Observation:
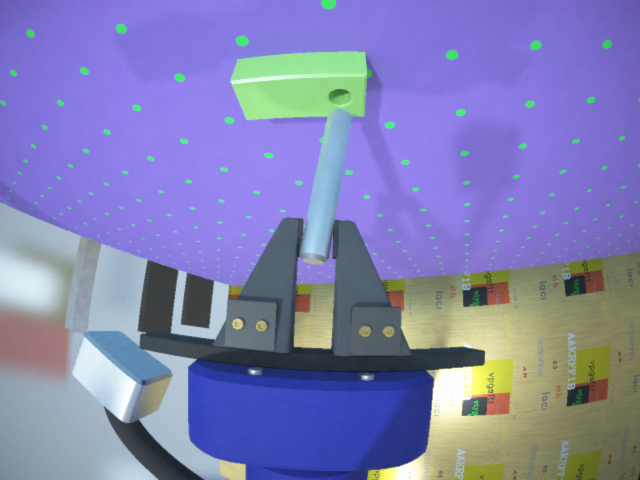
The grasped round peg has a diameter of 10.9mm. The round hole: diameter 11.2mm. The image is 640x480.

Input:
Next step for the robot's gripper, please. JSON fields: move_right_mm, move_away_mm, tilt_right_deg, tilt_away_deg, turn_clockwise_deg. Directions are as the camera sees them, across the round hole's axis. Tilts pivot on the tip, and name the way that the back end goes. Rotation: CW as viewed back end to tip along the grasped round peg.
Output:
{"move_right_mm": 0.0, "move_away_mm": 0.0, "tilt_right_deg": 7, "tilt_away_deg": 0, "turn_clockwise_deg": 0}
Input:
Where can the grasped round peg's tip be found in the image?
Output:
(340, 114)
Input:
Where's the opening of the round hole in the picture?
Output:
(340, 98)
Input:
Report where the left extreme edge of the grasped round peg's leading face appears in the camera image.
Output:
(331, 113)
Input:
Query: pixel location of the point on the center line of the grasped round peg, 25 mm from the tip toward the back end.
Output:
(332, 157)
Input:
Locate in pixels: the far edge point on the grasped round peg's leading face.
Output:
(340, 119)
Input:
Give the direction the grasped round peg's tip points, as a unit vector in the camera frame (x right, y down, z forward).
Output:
[0.17, -0.93, 0.31]
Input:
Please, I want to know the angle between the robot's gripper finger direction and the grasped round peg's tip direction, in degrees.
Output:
9
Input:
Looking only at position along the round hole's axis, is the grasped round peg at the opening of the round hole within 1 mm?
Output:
No
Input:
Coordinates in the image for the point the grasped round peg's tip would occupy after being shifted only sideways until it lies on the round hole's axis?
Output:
(340, 114)
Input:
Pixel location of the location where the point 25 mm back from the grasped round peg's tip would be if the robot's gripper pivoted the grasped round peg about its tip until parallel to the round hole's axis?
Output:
(339, 158)
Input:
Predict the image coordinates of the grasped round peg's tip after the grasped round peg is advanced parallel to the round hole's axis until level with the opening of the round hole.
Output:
(340, 98)
